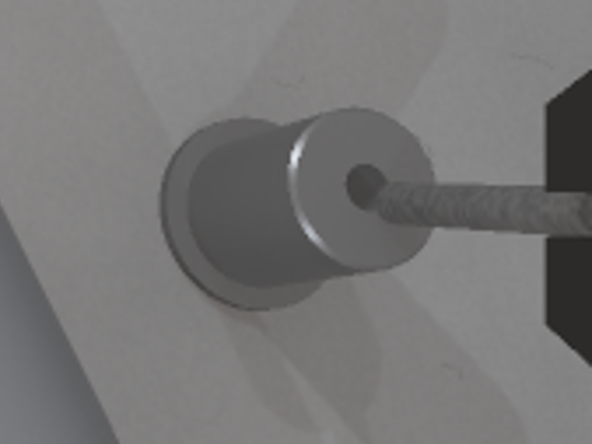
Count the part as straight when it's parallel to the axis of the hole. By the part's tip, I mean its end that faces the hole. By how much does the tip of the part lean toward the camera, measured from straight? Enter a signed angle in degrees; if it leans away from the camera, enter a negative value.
-12°
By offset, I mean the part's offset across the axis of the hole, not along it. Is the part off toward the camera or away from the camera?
away from the camera
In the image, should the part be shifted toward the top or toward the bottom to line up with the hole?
Toward the top
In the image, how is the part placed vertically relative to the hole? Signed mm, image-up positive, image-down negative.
-1.7 mm
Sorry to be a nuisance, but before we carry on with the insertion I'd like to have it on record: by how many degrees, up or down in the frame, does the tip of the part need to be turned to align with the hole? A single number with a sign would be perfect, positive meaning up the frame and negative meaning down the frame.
-8°
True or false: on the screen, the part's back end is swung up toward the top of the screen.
False
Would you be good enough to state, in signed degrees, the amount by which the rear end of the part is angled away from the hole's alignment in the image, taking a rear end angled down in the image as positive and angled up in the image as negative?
+8°
